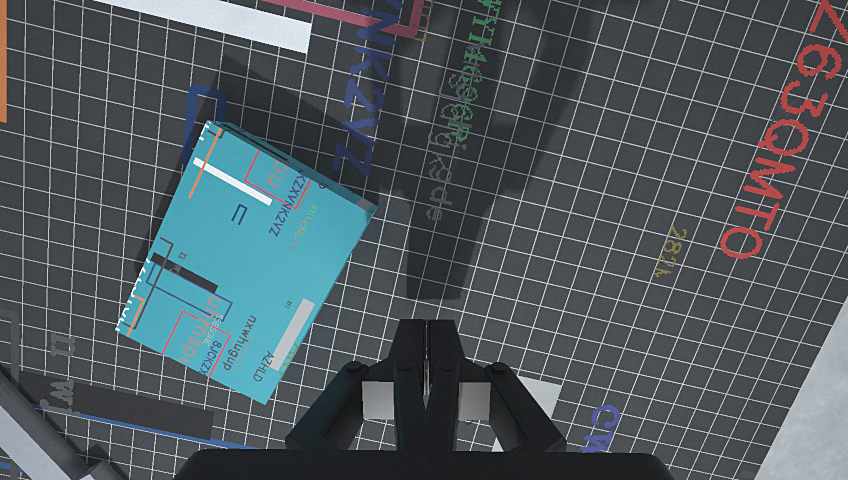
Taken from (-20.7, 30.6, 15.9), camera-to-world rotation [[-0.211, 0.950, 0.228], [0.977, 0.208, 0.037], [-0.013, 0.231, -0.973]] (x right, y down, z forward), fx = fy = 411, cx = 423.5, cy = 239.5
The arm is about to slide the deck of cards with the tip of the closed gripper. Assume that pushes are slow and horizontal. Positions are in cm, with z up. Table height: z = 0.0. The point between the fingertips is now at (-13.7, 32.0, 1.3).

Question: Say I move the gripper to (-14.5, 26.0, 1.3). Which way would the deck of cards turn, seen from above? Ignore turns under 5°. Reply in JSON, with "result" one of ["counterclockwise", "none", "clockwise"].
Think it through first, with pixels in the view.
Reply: The push goes from (426, 333) to (275, 282).
In the view, it goes mostly left.
The center of mass is at (248, 267). Projected to the push's height, it's at (243, 270).
The push's line passes through the center of mass.
Pushing left, through the center of mass, slides it with almost no turn.
Answer: {"result": "none"}

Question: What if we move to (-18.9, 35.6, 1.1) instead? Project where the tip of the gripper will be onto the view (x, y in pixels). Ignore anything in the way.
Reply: (552, 223)
